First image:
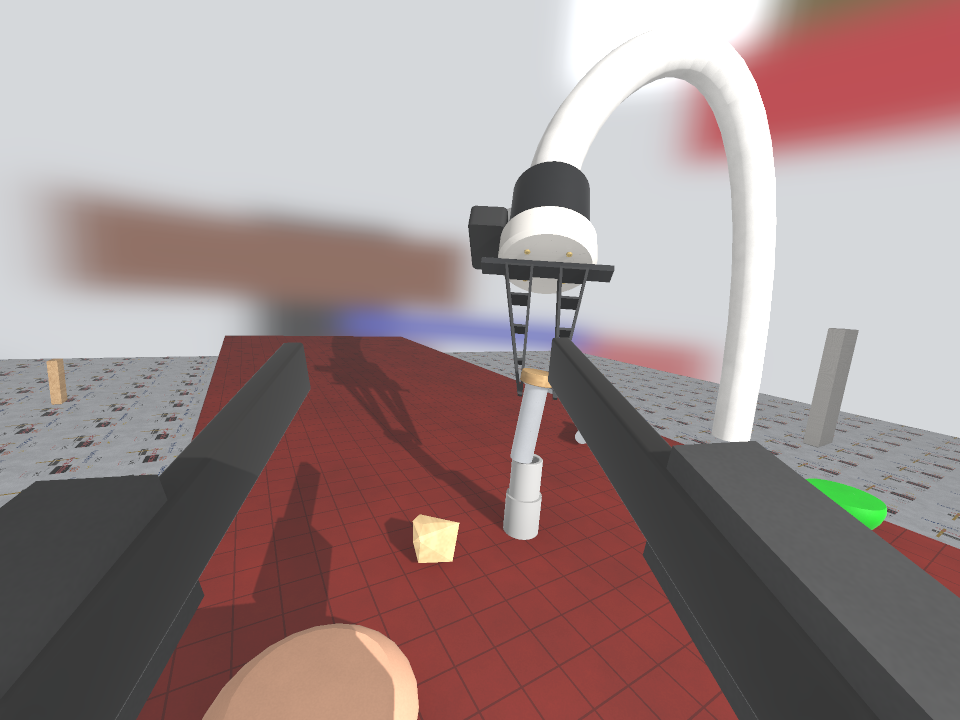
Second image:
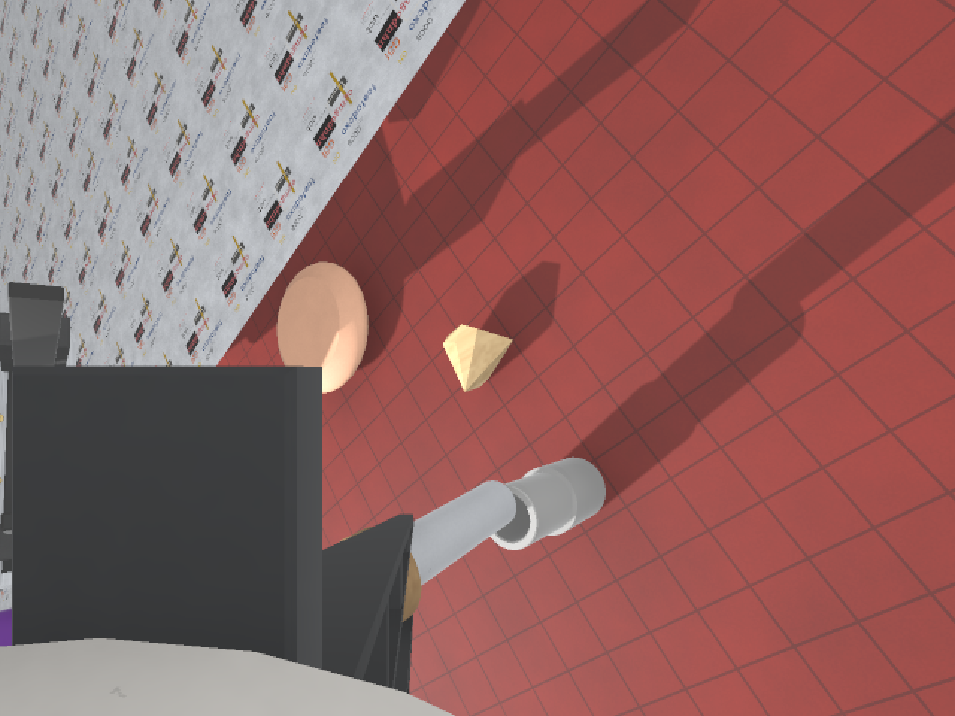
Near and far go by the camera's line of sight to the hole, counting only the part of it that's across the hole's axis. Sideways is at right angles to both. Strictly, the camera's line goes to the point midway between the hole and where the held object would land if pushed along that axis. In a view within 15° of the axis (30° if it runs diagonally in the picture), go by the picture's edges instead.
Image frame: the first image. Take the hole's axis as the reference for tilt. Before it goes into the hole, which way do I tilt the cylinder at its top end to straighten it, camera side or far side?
Camera side

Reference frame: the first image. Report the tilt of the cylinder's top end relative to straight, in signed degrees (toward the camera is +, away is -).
-1.9°

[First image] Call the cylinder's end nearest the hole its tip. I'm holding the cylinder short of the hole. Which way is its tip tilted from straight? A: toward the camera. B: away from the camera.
A

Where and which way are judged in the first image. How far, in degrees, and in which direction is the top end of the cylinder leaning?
6.4° to the right

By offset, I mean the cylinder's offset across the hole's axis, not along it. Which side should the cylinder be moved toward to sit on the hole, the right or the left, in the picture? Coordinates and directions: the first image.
right

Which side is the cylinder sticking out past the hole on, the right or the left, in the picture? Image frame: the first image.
left

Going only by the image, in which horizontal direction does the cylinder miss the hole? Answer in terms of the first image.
Leftward

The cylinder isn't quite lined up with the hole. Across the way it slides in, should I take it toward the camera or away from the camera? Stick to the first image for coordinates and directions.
away

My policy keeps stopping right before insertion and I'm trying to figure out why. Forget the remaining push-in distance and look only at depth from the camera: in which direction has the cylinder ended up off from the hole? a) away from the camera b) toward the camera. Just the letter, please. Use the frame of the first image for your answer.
b

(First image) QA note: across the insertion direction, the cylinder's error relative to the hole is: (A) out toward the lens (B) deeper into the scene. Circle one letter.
A
